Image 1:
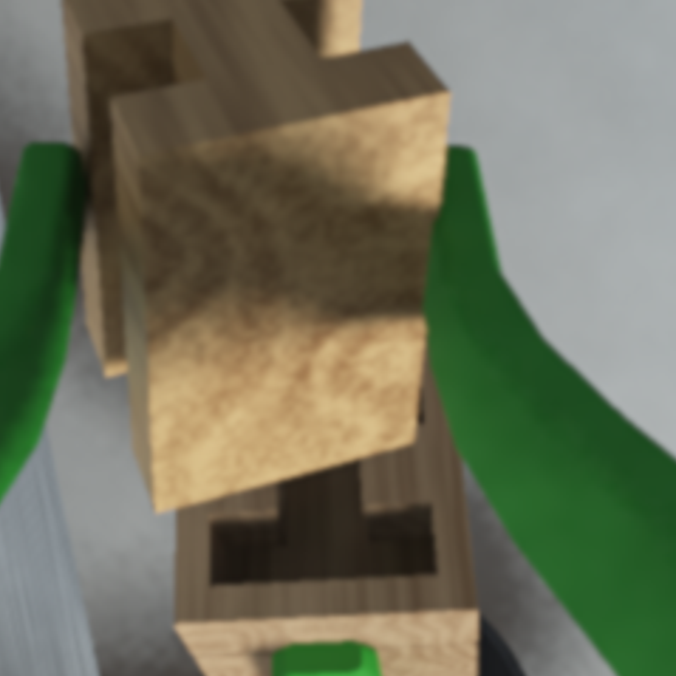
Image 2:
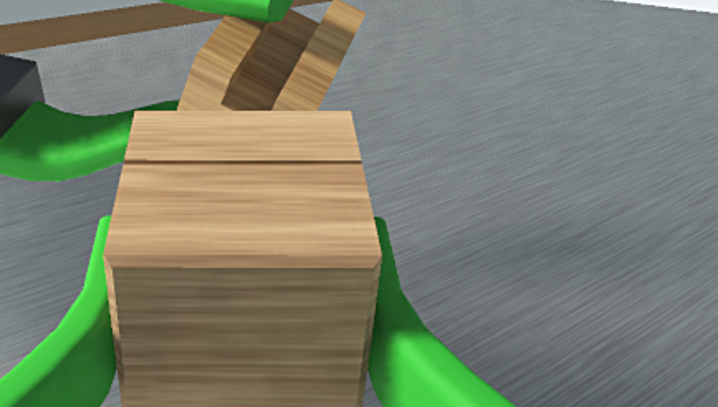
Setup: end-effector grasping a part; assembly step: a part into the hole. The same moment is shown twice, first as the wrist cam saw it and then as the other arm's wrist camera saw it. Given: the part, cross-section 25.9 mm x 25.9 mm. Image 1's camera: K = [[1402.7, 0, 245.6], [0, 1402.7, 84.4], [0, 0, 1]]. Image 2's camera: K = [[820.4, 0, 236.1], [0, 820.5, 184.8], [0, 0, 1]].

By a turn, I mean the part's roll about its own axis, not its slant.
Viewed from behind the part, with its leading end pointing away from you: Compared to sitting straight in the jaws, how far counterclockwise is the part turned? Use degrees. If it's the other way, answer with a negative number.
20
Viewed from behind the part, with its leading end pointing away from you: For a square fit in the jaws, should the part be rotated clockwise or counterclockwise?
Clockwise
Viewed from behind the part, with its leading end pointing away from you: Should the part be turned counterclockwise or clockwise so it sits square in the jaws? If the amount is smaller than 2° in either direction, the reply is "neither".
Clockwise
